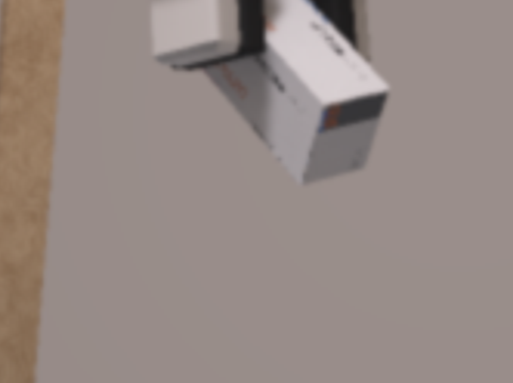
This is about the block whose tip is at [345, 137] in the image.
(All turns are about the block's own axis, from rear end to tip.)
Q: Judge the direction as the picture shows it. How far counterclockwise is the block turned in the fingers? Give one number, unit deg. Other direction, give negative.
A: 20
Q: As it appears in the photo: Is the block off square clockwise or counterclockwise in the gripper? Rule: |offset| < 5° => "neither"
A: Counterclockwise
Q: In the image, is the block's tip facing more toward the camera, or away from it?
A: Toward
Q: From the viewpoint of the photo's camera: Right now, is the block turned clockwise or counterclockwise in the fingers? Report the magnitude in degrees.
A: Counterclockwise, 20°
